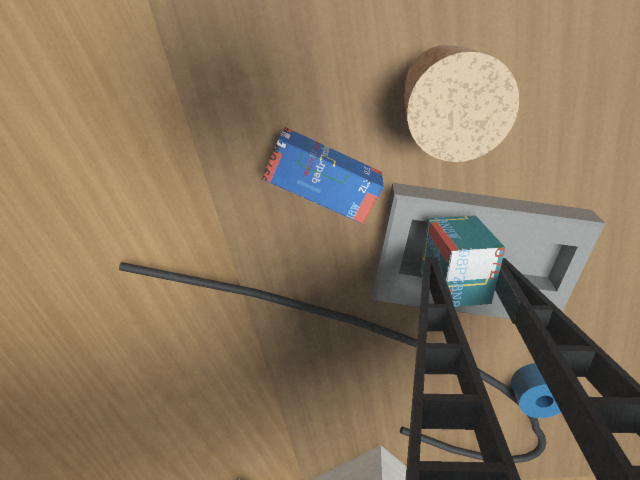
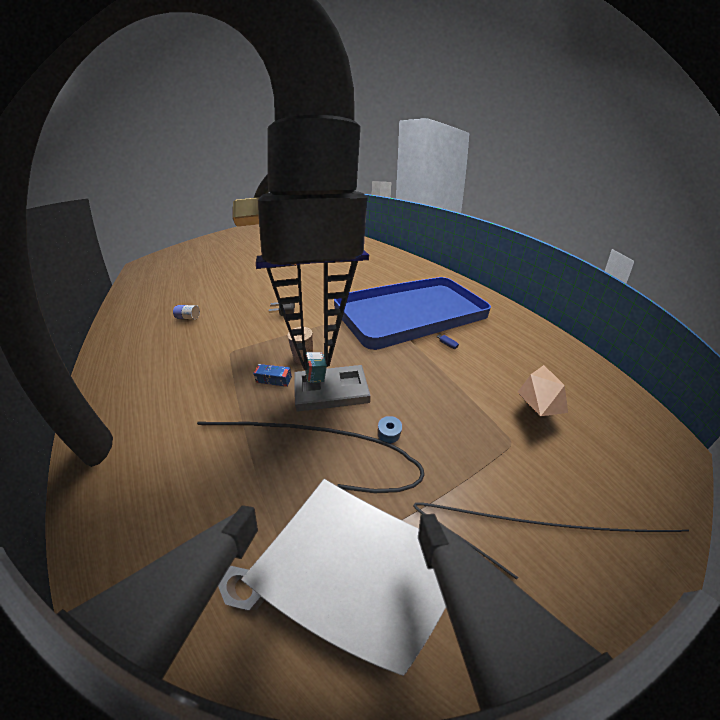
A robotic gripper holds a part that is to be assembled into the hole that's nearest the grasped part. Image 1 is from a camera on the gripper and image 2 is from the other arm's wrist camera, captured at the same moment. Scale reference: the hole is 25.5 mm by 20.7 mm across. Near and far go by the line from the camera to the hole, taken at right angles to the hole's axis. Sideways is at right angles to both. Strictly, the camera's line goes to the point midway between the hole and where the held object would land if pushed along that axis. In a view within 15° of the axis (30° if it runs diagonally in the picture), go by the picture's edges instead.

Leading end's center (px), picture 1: x=447, y=243
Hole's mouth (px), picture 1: x=430, y=251
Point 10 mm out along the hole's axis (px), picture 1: x=434, y=264
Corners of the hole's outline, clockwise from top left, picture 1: x=411, y=219, x=465, y=226, x=448, y=280, x=398, y=273
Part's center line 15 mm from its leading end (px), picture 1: x=462, y=265
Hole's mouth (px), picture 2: x=311, y=382
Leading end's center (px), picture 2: x=314, y=375
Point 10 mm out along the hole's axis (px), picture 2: x=310, y=375
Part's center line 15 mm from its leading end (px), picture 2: x=315, y=365
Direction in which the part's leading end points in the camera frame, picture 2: [-0.21, 0.78, 0.59]
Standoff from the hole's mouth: 4.1 mm
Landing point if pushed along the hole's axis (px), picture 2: x=314, y=377
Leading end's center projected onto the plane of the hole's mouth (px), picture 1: x=445, y=238

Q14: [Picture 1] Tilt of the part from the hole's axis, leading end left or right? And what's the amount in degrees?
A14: 10° left

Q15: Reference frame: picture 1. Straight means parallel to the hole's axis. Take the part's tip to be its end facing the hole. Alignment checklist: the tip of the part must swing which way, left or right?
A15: right

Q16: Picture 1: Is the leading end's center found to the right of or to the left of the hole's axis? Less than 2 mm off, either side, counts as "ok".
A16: Right

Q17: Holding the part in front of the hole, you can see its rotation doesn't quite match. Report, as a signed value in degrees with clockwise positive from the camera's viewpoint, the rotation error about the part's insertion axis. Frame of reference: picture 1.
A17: -6 degrees

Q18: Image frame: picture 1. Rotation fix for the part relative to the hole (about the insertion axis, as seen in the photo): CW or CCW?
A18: CW

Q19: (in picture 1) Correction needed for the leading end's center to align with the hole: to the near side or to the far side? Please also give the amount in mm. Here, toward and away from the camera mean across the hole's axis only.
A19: 3.8 mm to the far side

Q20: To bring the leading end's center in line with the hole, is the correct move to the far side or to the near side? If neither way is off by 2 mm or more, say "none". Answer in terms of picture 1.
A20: Far side

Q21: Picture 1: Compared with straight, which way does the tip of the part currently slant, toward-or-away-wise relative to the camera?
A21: Toward the camera

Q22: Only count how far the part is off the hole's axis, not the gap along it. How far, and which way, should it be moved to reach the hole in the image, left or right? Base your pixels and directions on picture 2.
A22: 4.6 mm left
